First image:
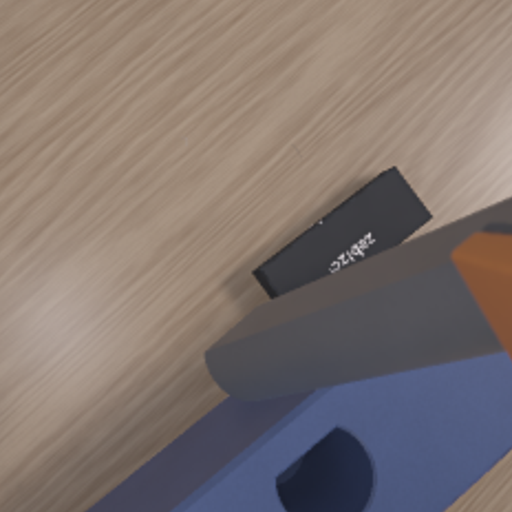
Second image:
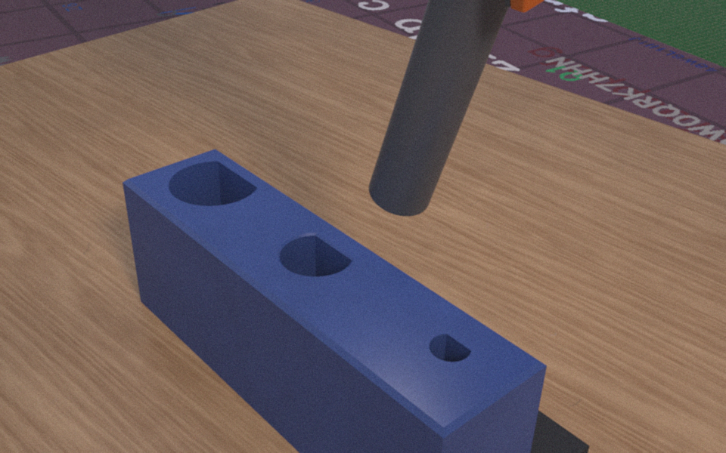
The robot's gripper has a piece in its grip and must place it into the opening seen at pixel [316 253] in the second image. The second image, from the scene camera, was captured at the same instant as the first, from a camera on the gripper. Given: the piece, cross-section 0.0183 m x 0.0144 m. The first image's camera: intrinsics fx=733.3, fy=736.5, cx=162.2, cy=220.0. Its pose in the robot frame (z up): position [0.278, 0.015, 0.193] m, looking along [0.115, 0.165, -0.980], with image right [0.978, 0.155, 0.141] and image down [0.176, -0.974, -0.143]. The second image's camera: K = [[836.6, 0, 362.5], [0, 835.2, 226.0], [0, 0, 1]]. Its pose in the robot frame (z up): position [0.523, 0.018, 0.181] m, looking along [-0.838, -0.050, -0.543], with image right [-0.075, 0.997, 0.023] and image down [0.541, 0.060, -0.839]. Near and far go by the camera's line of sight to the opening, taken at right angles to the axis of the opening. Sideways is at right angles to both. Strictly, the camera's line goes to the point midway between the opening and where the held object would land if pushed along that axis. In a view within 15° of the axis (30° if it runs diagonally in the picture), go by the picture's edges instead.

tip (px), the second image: (399, 193)
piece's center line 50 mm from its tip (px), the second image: (450, 52)
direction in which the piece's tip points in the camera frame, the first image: [-0.38, 0.31, 0.87]
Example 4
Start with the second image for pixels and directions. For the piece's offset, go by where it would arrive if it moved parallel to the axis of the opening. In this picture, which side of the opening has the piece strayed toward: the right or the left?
It has strayed toward the right.
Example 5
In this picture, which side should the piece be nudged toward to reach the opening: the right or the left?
It should be nudged toward the left.
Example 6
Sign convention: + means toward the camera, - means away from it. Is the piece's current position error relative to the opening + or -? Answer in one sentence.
The error is -.
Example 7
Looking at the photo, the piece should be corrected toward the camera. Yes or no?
Yes
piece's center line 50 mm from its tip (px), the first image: (435, 289)
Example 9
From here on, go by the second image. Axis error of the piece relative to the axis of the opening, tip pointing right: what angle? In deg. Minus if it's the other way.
-11.7
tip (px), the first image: (247, 351)
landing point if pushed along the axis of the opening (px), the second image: (398, 217)
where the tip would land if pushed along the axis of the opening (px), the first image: (237, 349)
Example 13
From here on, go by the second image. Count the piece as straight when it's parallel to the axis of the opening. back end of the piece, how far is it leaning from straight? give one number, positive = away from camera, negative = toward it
-13.4°
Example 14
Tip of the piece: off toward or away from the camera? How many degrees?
Away, 13.4°
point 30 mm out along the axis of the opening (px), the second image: (315, 157)
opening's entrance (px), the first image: (325, 478)
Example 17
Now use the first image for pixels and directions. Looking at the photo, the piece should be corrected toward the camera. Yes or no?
No
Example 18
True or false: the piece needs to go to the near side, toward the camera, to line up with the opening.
False
